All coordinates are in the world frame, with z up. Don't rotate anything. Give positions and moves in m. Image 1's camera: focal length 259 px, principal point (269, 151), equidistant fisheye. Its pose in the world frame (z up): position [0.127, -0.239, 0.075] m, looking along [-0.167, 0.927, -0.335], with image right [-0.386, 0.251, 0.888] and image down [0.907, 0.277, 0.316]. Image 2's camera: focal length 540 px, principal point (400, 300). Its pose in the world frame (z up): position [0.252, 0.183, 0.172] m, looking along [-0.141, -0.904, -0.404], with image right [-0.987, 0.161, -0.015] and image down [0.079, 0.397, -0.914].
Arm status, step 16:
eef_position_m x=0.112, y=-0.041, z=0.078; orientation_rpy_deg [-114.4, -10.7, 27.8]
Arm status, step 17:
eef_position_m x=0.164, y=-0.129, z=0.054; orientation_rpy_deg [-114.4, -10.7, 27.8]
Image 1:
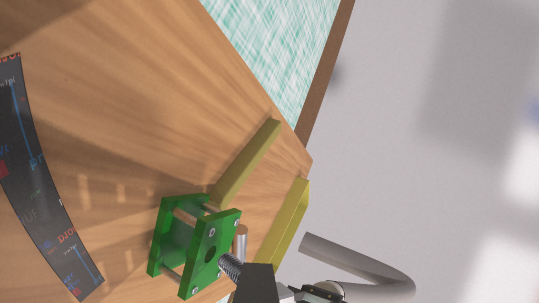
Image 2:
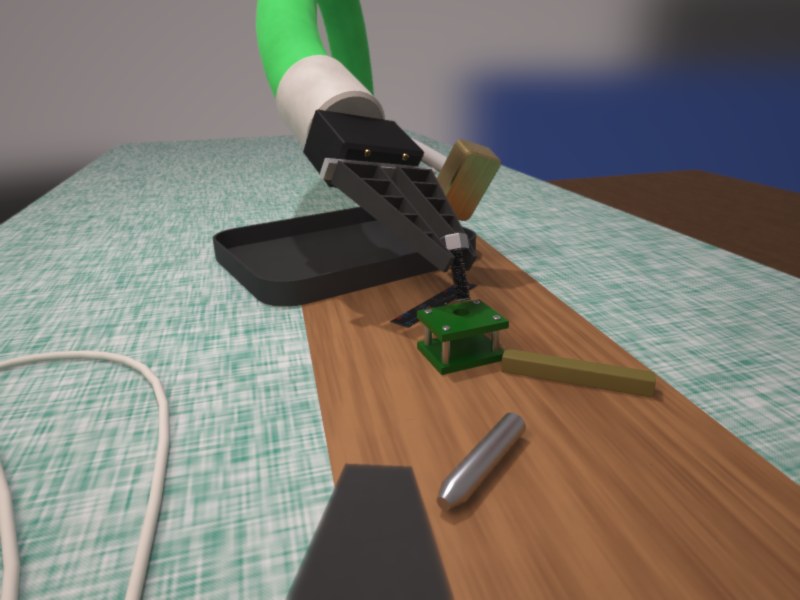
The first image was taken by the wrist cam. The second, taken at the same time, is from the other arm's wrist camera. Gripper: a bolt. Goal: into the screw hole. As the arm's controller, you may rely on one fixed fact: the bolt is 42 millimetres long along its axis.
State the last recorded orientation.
[-114.4, -10.7, 27.8]
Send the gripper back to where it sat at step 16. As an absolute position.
x=0.112, y=-0.041, z=0.078
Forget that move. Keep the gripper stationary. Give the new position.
x=0.164, y=-0.129, z=0.054
